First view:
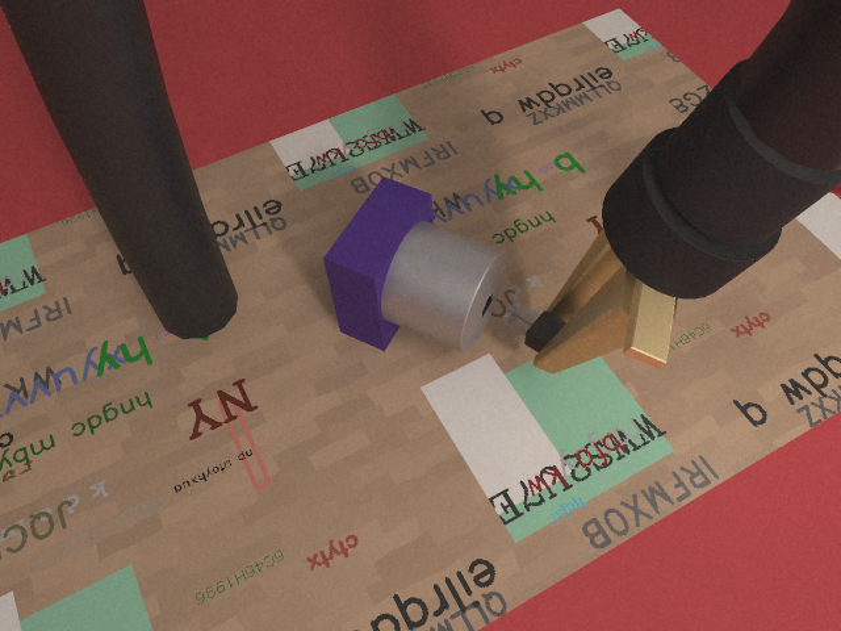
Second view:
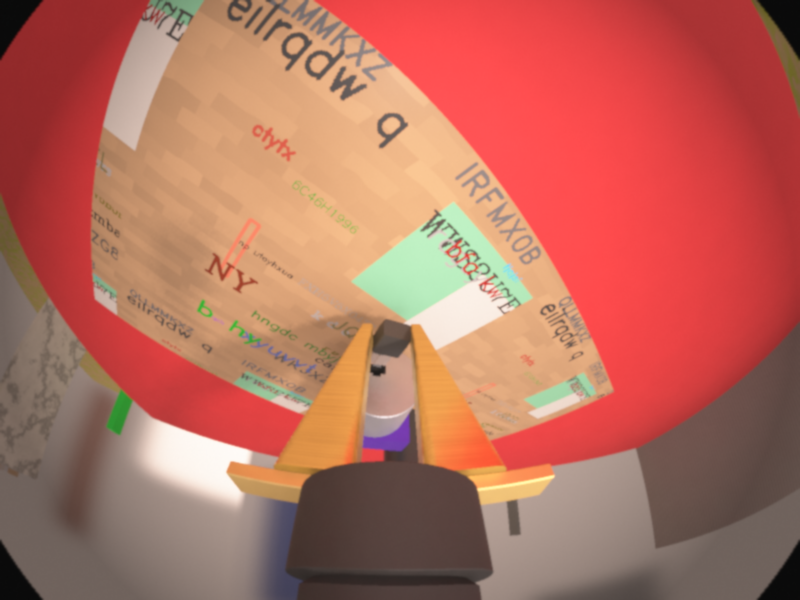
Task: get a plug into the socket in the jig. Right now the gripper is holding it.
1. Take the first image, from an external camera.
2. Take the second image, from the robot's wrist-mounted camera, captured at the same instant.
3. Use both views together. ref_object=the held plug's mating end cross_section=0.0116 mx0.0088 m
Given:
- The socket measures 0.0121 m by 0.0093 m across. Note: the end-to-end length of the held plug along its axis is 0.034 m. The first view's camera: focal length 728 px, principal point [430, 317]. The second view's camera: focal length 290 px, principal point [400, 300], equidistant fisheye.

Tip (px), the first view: [510, 311]
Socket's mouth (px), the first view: [487, 305]
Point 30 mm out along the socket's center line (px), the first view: [541, 327]
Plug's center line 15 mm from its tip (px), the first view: [534, 326]
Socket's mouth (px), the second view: [377, 369]
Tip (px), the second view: [376, 359]
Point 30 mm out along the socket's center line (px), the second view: [384, 344]
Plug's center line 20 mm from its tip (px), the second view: [388, 343]
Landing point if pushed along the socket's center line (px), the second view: [374, 368]
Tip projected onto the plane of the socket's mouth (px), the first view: [488, 303]

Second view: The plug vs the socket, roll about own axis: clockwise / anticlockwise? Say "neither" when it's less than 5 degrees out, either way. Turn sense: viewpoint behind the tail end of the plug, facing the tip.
neither

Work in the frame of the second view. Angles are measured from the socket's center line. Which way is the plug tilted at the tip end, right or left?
Left

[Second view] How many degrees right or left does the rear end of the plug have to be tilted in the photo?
11° left.

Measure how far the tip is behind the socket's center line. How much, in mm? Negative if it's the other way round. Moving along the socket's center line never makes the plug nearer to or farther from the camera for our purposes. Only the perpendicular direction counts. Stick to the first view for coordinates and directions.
1.1

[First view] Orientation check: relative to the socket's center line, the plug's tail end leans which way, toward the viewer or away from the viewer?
Toward

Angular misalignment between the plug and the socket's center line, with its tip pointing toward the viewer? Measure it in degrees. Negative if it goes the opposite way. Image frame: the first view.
-6
